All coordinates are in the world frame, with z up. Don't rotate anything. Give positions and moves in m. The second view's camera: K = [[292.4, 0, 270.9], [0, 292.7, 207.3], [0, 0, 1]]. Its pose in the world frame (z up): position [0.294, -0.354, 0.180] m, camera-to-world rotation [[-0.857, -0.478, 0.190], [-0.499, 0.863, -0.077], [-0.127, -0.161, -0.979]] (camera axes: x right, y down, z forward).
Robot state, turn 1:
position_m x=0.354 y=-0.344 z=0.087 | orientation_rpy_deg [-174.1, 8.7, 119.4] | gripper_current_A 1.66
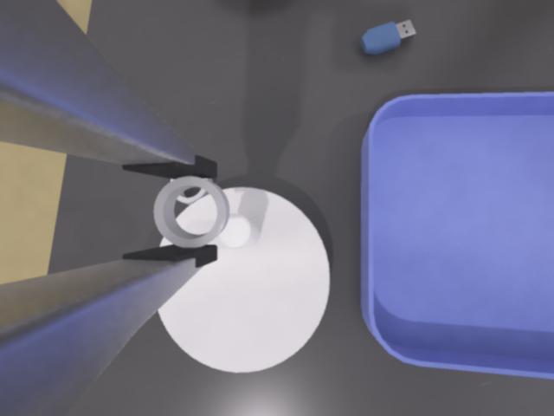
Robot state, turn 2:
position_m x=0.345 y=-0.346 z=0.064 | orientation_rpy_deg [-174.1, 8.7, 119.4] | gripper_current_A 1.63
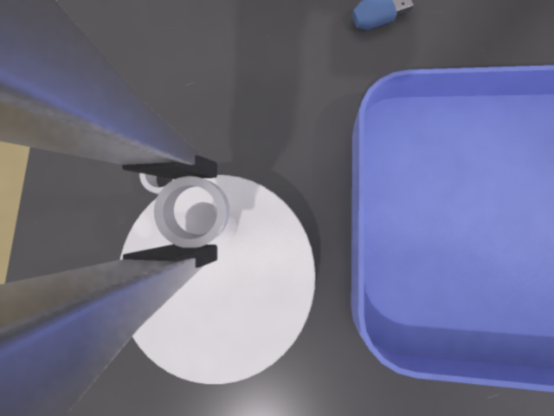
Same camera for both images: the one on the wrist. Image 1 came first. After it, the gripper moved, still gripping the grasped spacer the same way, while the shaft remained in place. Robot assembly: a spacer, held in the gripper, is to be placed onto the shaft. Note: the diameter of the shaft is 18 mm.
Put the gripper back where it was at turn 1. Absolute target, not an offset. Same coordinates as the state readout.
x=0.354 y=-0.344 z=0.087

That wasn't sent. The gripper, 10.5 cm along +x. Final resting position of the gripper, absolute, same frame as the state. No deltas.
x=0.450 y=-0.346 z=0.064

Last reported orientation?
[-174.1, 8.7, 119.4]

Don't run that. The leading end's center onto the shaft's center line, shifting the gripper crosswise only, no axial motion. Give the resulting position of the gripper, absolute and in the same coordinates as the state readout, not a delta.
x=0.345 y=-0.342 z=0.064
